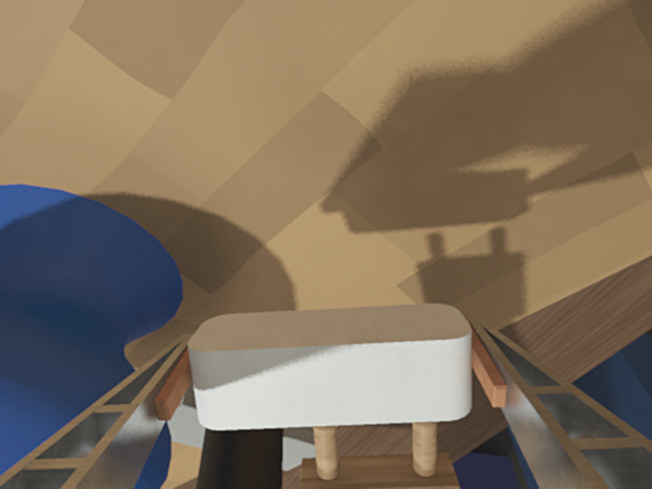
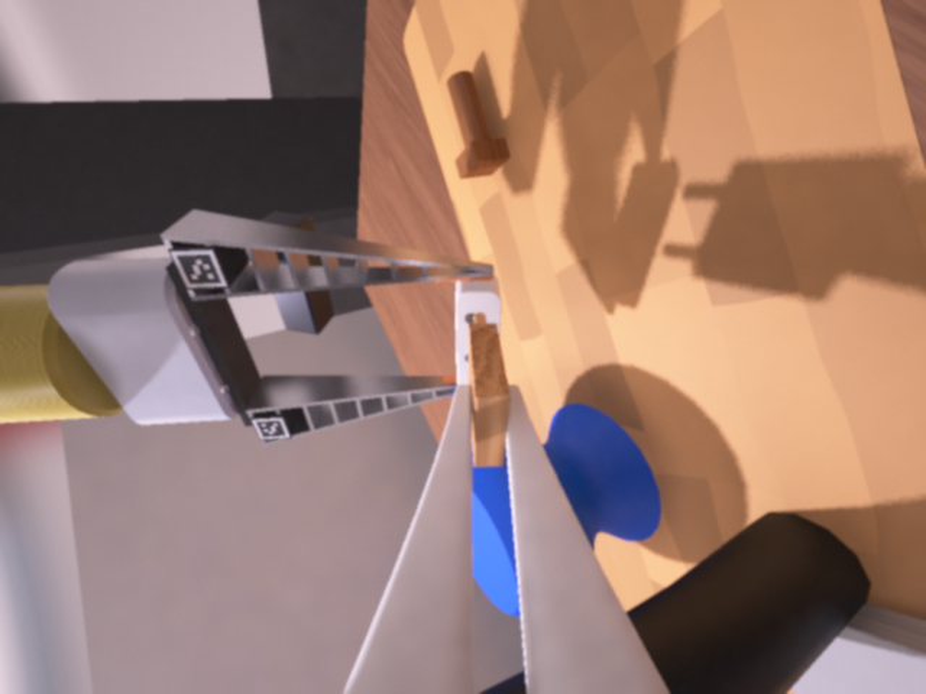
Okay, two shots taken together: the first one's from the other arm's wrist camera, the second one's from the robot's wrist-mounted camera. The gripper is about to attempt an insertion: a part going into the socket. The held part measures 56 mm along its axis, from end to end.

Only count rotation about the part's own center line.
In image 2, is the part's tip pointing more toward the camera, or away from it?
Away
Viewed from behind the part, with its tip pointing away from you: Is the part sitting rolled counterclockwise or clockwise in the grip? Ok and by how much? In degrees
0°
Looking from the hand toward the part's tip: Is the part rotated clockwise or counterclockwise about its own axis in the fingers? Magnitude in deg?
0°
